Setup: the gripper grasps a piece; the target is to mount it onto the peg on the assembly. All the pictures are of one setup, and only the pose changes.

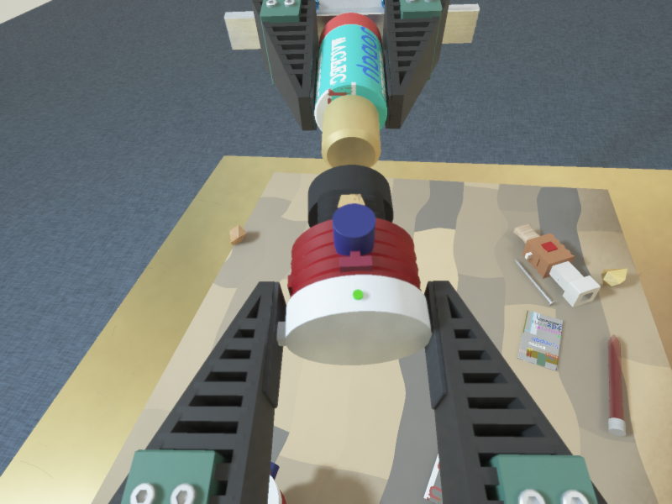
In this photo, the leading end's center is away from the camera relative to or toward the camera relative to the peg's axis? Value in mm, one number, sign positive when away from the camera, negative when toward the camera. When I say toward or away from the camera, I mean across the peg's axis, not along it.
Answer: 4.3
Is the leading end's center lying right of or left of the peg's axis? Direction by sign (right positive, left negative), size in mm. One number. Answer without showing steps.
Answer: -0.8
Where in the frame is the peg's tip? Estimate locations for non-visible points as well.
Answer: (351, 156)
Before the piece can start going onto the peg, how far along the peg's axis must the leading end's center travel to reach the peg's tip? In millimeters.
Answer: 14.7 mm

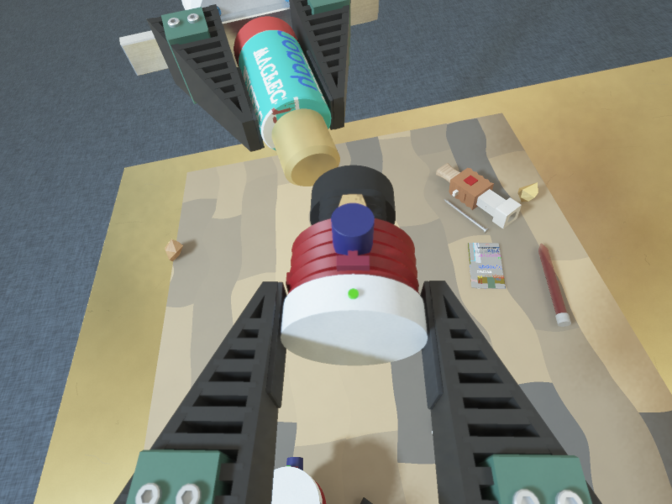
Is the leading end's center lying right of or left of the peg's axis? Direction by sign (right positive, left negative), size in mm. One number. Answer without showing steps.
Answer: 9.5
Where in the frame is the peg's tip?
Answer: (314, 170)
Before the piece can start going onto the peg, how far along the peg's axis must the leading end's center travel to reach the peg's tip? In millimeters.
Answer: 15.8 mm

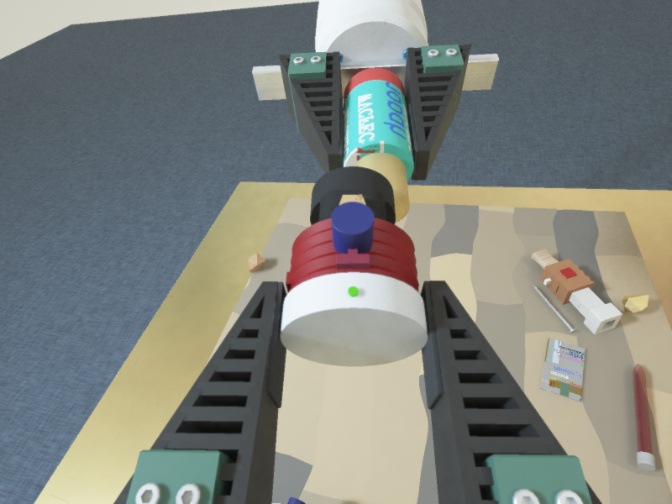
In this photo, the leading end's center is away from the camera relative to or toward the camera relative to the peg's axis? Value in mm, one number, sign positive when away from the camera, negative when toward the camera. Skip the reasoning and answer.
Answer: -10.7
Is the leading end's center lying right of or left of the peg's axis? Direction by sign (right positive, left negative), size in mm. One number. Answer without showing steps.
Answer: -10.2
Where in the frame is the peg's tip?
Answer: (380, 212)
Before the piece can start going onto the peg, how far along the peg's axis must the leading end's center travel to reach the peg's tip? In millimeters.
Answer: 1.3 mm
